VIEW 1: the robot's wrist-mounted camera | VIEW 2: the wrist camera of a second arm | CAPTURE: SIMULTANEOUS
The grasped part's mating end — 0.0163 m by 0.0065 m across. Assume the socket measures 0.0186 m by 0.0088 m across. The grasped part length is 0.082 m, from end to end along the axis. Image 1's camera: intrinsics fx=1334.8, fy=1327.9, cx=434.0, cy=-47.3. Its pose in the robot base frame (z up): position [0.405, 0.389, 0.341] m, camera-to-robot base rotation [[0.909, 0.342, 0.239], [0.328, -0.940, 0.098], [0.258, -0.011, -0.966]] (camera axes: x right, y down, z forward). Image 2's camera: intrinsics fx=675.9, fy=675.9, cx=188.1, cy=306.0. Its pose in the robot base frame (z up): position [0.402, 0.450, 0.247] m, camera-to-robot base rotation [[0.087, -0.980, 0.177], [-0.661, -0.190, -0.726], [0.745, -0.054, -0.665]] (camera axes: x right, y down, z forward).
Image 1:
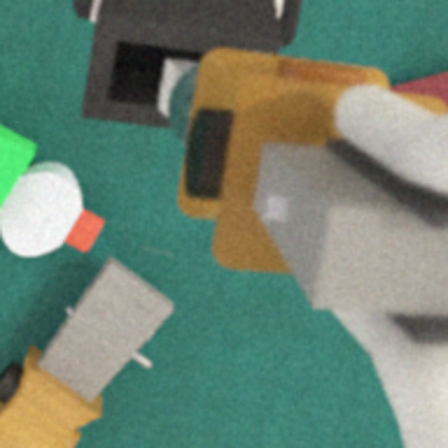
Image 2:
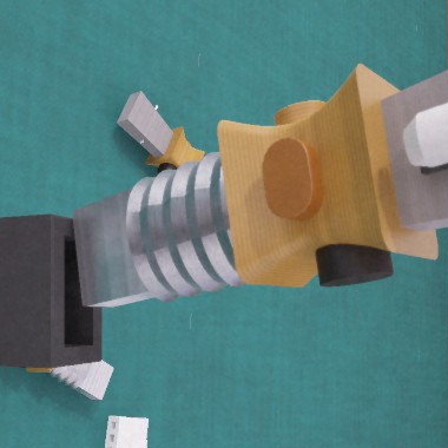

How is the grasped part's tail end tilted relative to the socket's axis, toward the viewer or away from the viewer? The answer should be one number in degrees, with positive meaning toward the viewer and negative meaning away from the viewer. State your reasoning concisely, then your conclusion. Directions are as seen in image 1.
Leading end at (221, 89)
50 mm back along its center line: (323, 172)
If it were straight, that would be at (222, 274)
The difference has a component of 92.9 px toward the viewer
At about 9.11 px/mm, that's 92.9 / 9.11 = 10.2 mm
Its tail end leans asin(10.2 / 50) = 12° that way, so its leading end points away from the viewer
Answer: 12
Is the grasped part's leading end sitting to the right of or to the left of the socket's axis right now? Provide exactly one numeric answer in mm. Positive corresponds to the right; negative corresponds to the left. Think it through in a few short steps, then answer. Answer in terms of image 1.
Leading end at (221, 89), socket at (181, 79)
Gap along the axis ≈ 2.6 mm
Pushed straight in, it lands at (221, 82)
Its miss has a component of 40.1 px to the right
Scale that way ≈ 7.45 px/mm
Offset = 40.1 / 7.45 = 5.4 mm
Answer: 5.4
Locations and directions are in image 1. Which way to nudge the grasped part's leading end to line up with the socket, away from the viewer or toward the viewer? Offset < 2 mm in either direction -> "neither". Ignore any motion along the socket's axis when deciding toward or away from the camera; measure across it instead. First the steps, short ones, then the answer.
Image 1: leading end at (221, 89), socket at (181, 79)
Image 2: leading end at (90, 259), socket at (79, 292)
Let g be the gap along the axis, d the offset away from image 1's camera, and s the offset to the right in image 1
s ≈ 5.4 mm
In image 1 it looks 1.0 mm out along the axis: 0.36 g + 0.93 d - 0.04 s = 1.0
In image 2 it looks 2.0 mm out along the axis: 0.83 g + 0.55 d - 0.06 s = 2.0
Solving: g = 2.6 mm, d = 0.3 mm
Answer: neither
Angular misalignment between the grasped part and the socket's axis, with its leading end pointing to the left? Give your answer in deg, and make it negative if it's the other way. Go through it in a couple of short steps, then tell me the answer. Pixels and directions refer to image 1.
Leading end at (221, 89)
50 mm back along its center line: (323, 172)
If it were straight, that would be at (222, 274)
The difference has a component of 97.3 px to the right
At about 10.11 px/mm, that's 97.3 / 10.11 = 9.6 mm
Its tail end leans asin(9.6 / 50) = 11° that way, so its leading end points to the left
Answer: 11
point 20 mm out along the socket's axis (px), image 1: (177, 139)
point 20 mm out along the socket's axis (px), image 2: (185, 290)
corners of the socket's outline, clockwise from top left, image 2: (64, 235), (93, 239), (93, 345), (64, 347)
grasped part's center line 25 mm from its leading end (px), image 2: (208, 224)
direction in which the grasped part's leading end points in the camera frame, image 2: [-0.78, 0.16, 0.61]
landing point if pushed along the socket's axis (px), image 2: (78, 260)
